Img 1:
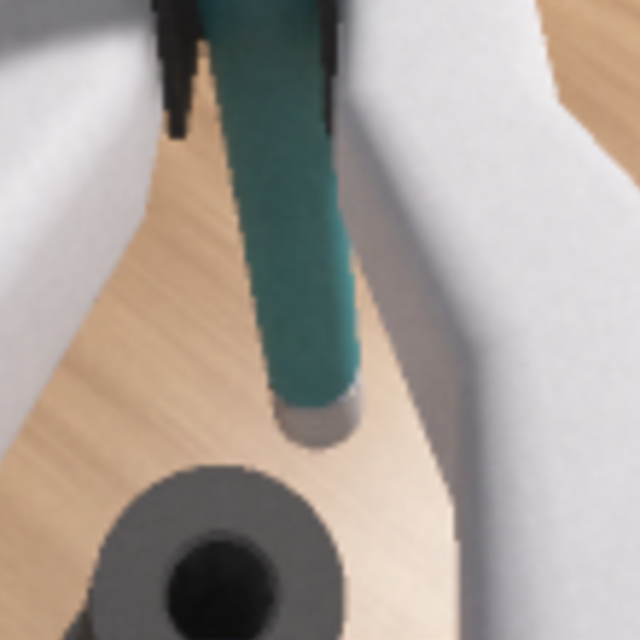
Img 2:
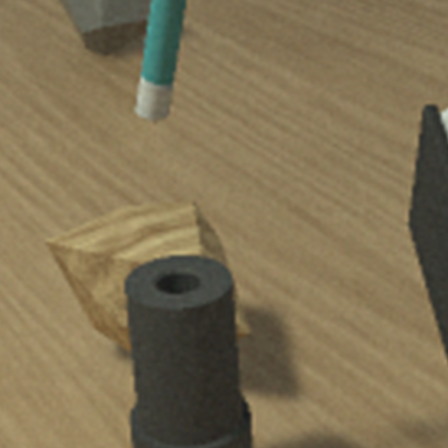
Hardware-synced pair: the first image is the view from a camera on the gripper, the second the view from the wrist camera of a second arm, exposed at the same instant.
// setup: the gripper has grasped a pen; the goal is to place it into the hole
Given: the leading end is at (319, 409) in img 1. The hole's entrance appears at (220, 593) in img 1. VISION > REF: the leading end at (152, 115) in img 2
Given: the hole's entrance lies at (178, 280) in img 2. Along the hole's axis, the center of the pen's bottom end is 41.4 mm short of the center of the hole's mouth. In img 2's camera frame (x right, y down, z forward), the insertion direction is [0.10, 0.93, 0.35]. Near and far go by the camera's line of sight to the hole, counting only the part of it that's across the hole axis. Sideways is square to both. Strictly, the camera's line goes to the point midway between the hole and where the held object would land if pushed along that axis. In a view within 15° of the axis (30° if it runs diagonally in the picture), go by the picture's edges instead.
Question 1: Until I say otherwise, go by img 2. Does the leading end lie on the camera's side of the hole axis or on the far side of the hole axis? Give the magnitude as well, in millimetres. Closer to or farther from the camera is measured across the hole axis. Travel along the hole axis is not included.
0.3 mm to the camera's side
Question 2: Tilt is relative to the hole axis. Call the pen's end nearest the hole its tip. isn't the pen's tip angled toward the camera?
no
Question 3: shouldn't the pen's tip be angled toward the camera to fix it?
yes
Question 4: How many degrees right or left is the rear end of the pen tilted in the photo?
12° right.
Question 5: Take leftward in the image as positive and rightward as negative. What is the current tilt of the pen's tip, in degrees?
12°
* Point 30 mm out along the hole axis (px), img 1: (269, 479)
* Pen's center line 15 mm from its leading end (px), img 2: (161, 54)
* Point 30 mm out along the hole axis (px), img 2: (168, 161)
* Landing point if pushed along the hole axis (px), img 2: (166, 282)
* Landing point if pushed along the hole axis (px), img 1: (243, 578)
